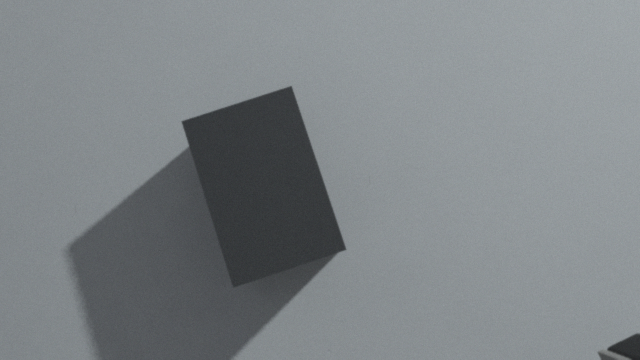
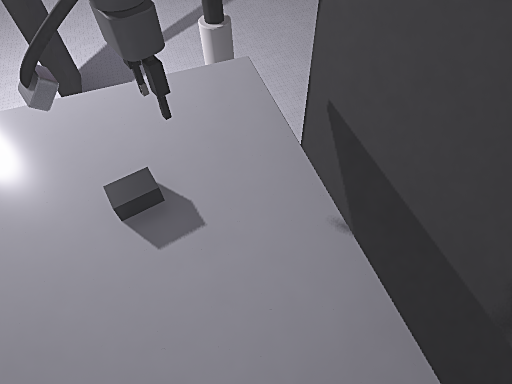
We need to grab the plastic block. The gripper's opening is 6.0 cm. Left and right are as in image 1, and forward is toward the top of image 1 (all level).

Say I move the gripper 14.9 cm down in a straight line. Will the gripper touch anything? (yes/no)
yes
